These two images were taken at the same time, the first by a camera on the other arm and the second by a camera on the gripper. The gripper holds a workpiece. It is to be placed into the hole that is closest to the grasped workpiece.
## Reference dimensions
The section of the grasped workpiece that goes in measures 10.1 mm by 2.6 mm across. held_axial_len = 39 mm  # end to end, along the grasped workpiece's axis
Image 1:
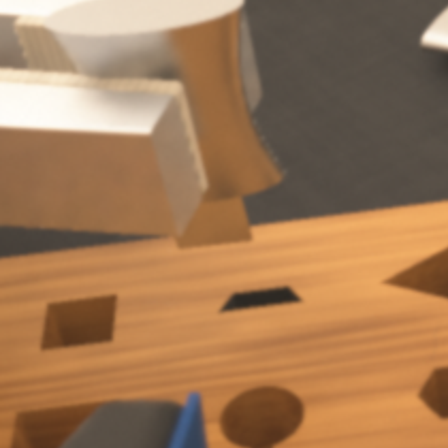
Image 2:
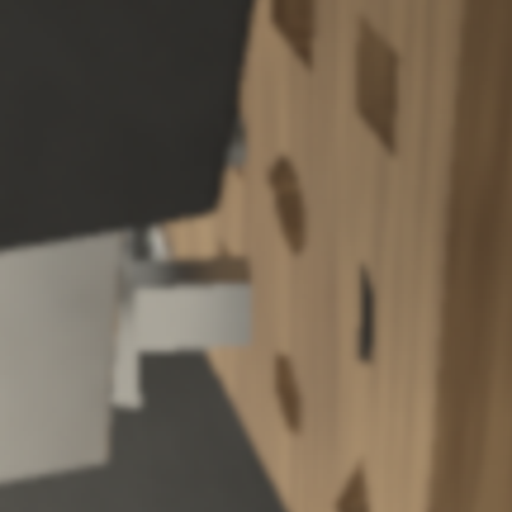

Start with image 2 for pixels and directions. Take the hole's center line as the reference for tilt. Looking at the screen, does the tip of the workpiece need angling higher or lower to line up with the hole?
Higher

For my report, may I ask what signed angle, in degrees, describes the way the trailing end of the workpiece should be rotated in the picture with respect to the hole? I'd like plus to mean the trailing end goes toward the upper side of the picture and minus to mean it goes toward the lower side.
-6.6°

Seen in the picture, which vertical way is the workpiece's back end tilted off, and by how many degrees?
Up, 6.6°

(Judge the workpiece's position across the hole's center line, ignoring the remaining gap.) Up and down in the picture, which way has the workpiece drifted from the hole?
Up

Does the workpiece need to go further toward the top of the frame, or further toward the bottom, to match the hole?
Further toward the bottom

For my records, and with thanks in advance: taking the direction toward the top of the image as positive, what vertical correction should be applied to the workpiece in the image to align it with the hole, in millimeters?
-3 mm

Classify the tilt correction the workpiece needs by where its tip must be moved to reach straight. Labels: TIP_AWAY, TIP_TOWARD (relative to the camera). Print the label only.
TIP_AWAY

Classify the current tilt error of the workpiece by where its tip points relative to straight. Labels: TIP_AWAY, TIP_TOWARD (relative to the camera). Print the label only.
TIP_TOWARD

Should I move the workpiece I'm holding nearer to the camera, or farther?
I should move it farther.

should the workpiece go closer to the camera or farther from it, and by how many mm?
farther from the camera, 2 mm

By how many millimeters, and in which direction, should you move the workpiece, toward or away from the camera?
2 mm away from the camera
